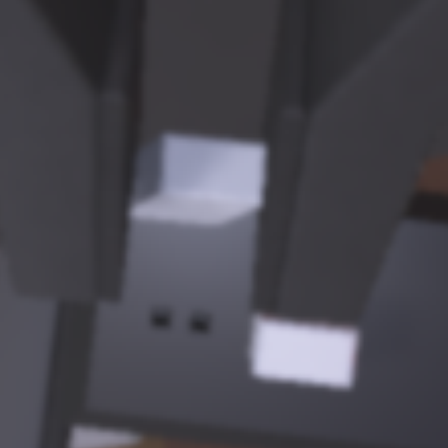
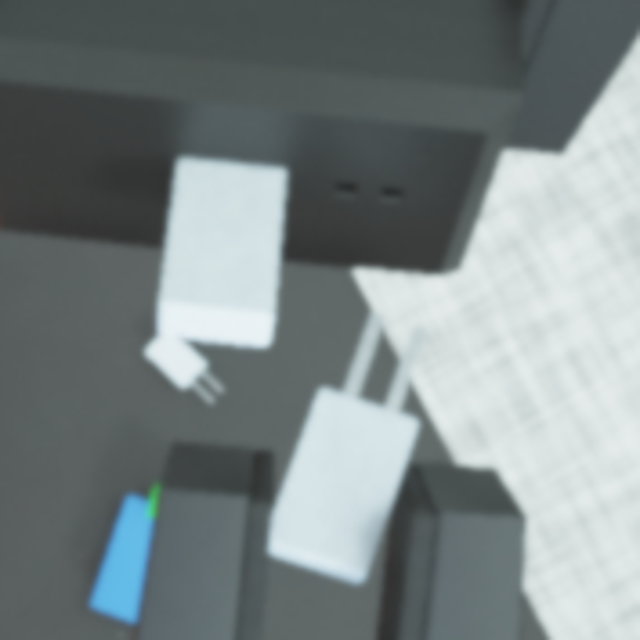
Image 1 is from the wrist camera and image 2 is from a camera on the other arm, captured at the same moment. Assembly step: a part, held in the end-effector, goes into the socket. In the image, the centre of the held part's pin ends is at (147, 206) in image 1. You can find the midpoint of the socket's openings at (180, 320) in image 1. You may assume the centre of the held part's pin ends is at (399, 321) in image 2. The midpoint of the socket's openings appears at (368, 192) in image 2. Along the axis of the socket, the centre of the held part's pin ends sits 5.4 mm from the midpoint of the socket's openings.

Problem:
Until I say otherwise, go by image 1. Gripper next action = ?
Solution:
Swing the part's back end 16 degrees left and 11 degrees down in the image, pivoting on its leading end. Shift the part 2.8 mm right and 10.5 mm down in the image. Then push it straight in.

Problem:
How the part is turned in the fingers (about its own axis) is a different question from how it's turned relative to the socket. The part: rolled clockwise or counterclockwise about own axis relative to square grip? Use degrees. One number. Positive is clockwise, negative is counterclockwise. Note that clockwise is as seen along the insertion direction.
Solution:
-2

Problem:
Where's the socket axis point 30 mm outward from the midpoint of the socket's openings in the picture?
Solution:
(175, 367)

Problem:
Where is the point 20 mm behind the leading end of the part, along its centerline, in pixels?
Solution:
(212, 170)

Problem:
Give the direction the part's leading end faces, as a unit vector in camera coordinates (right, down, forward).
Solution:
[-0.25, 0.09, 0.96]

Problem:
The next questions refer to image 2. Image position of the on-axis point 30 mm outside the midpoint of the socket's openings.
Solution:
(349, 561)

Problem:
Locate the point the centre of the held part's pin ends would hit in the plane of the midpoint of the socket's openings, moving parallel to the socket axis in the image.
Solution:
(401, 265)

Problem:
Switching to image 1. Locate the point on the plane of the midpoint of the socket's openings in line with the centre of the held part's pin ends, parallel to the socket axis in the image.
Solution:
(149, 203)
